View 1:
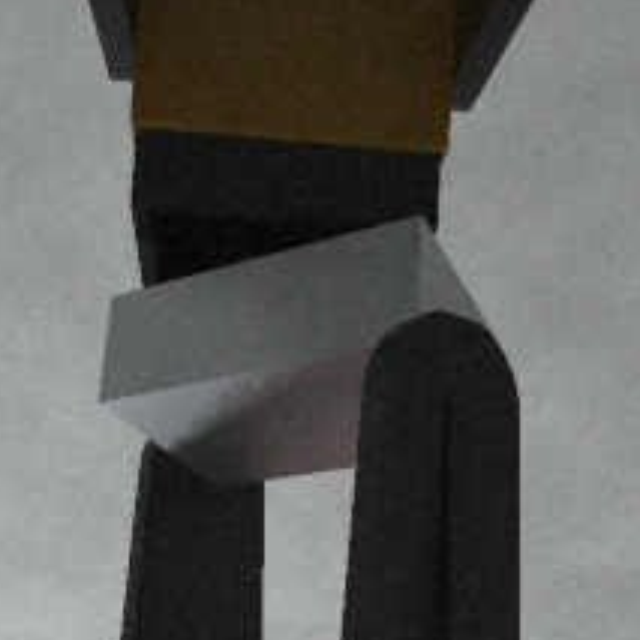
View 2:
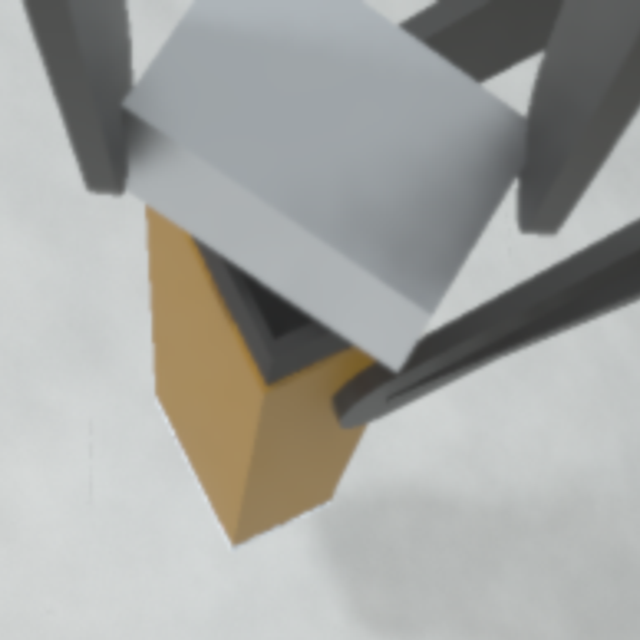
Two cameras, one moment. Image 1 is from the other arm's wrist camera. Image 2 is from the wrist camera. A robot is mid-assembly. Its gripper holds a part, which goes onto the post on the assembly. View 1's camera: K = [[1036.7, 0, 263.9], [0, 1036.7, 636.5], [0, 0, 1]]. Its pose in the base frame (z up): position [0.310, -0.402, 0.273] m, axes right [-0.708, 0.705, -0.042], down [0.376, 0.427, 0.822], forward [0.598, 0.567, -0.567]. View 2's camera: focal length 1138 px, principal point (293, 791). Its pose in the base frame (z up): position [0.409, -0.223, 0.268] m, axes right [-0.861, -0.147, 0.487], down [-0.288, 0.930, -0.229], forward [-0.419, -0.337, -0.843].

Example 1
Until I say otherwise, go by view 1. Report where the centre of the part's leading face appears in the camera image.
(308, 318)
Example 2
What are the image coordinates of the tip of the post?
(278, 263)
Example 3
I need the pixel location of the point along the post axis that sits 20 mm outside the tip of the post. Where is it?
(269, 414)
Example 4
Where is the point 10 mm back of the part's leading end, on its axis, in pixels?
(302, 390)
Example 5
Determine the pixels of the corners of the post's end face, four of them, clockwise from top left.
(130, 201), (437, 228), (402, 314), (143, 293)
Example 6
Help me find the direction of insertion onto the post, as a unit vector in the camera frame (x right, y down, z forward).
[0.06, -0.99, 0.13]
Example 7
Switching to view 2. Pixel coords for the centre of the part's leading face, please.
(314, 195)
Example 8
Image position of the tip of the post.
(288, 200)
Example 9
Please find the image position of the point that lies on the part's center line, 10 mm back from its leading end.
(332, 144)
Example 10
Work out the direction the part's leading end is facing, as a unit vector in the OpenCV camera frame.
[-0.19, 0.08, 0.98]
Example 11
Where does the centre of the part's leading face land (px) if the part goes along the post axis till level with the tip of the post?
(307, 225)
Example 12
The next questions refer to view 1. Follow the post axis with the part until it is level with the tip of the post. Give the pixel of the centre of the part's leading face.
(311, 262)
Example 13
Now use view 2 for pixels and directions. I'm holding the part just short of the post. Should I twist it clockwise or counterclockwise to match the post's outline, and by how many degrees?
Clockwise, 32 degrees.
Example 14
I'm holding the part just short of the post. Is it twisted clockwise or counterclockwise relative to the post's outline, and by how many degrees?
Counterclockwise, 32 degrees.
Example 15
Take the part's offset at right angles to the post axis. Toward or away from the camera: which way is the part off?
Toward the camera
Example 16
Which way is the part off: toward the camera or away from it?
Toward the camera, 2.7 mm.
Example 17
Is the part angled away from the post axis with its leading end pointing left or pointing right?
Left
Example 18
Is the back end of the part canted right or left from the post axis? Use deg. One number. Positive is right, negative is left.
+4
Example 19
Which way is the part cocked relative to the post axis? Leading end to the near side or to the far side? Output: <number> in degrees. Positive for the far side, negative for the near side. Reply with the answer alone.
-5
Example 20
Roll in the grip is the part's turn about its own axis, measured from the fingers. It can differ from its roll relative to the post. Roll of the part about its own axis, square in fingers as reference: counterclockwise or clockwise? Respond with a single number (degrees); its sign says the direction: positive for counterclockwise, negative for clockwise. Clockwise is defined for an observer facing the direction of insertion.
-26
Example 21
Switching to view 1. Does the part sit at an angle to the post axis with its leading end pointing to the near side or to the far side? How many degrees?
6° to the far side
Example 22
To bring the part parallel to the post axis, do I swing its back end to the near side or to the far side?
Far side
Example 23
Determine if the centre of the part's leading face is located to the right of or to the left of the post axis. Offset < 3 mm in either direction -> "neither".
Right
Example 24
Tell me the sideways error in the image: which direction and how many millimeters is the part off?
Right, 4.1 mm
